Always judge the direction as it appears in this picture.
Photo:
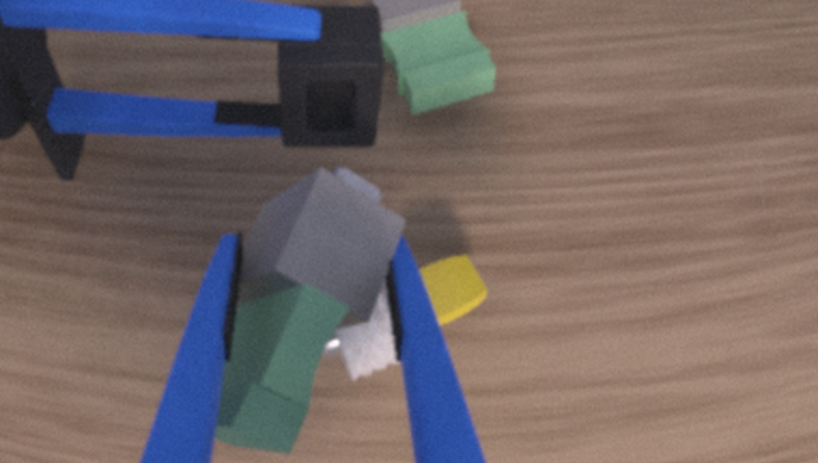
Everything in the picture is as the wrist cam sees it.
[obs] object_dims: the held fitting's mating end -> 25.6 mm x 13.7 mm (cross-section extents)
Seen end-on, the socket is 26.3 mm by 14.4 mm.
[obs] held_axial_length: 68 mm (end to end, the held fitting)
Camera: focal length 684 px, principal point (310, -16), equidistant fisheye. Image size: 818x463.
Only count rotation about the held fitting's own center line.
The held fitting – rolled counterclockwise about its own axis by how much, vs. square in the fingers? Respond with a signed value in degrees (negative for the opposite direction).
-30
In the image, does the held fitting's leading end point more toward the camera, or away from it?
Away
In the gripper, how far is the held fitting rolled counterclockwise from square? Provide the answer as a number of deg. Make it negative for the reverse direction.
-30
